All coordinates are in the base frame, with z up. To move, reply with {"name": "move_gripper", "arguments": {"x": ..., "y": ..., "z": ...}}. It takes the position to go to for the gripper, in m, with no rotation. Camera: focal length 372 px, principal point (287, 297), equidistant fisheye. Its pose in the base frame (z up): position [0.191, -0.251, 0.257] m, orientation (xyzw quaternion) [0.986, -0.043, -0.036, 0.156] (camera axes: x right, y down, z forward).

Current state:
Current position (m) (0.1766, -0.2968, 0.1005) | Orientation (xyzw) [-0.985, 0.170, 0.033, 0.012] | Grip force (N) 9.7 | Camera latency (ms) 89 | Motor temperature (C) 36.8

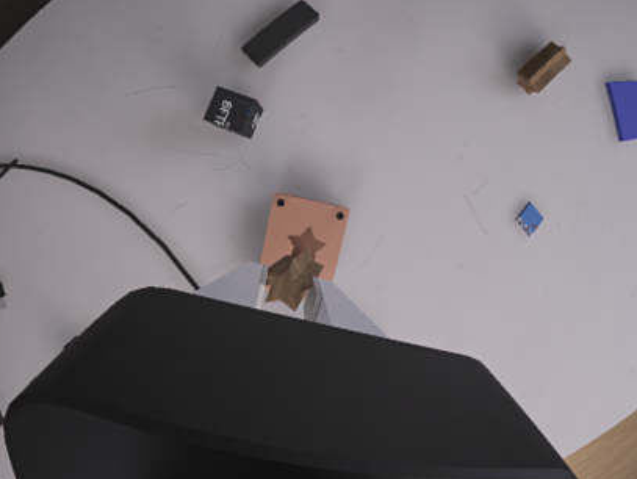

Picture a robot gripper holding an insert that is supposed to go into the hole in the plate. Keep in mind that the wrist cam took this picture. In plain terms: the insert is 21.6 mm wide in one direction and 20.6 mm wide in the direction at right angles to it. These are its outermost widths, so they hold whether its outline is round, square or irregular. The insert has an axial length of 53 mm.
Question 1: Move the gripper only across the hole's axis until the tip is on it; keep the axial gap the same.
{"name": "move_gripper", "arguments": {"x": 0.1772, "y": -0.2934, "z": 0.1005}}
